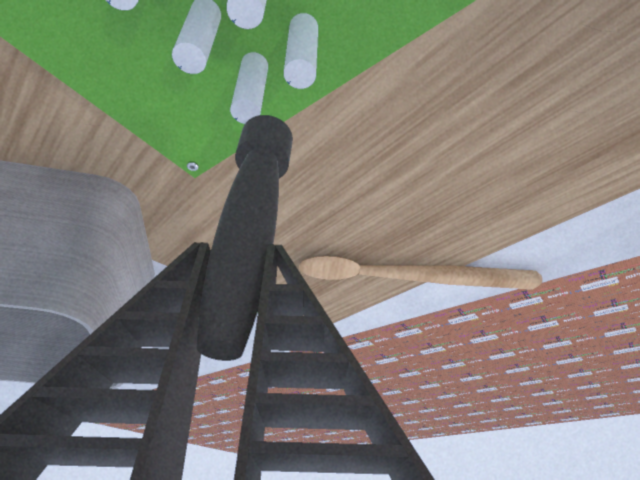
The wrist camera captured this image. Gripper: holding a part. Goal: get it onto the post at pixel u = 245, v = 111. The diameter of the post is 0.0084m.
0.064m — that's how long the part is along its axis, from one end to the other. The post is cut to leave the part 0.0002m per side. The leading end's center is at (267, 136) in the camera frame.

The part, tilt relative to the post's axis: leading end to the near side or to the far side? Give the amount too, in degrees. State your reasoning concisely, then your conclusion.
If it were straight, the part would be seen about 41° from end-on
It's seen about 37° from end-on
Its back end leans 41 - 37 = 4° to the near side, so its leading end points to the far side
Answer: 4° to the far side
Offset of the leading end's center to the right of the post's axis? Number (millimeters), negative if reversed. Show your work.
Leading end at (267, 136), post at (245, 111)
Gap along the axis ≈ 7.8 mm
Pushed straight on, it lands at (270, 118)
Its miss has a component of 25.6 px right
Scale that way ≈ 3.54 px/mm
Offset = 25.6 / 3.54 = 7.2 mm
Answer: 7.2
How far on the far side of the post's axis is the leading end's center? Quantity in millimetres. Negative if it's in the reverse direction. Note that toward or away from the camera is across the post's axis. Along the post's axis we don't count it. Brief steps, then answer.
Leading end at (267, 136), post at (245, 111)
Gap along the axis ≈ 7.8 mm
Pushed straight on, it lands at (270, 118)
Its miss has a component of 1.1 px to the far side
Scale that way ≈ 2.82 px/mm
Offset = 1.1 / 2.82 = 0.4 mm
Answer: 0.4
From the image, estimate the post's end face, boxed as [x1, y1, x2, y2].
[230, 99, 260, 123]
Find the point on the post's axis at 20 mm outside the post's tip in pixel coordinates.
(235, 160)
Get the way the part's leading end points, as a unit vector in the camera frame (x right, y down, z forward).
[0.05, -0.76, 0.65]
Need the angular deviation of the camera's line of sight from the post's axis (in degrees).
38
